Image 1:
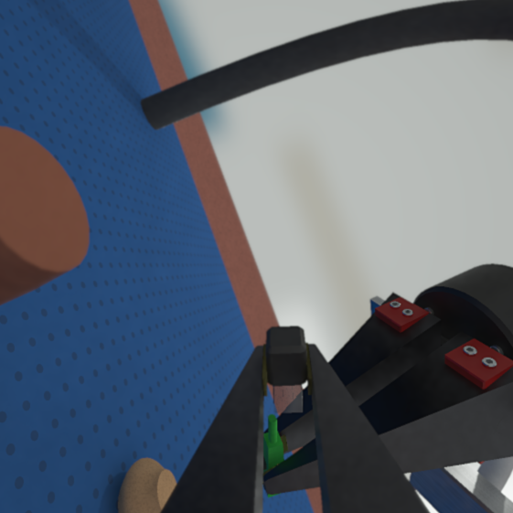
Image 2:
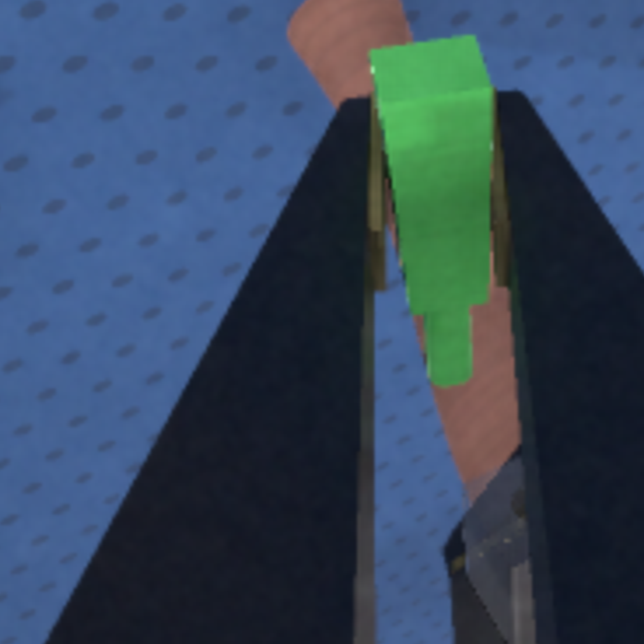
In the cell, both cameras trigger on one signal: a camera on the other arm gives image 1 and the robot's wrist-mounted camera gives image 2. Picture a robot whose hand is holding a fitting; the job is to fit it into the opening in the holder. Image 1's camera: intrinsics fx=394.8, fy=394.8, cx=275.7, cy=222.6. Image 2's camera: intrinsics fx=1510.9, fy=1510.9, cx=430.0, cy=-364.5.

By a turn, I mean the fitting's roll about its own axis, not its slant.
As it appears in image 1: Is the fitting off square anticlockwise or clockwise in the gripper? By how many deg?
8.3° clockwise
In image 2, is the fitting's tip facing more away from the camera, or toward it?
Away
